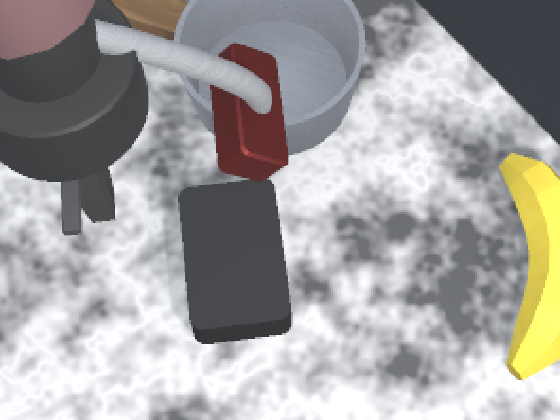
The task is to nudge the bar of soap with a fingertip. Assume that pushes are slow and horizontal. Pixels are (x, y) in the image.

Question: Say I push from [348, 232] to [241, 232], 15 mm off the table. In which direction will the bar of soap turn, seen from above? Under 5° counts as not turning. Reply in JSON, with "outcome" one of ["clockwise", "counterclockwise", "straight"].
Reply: {"outcome": "counterclockwise"}
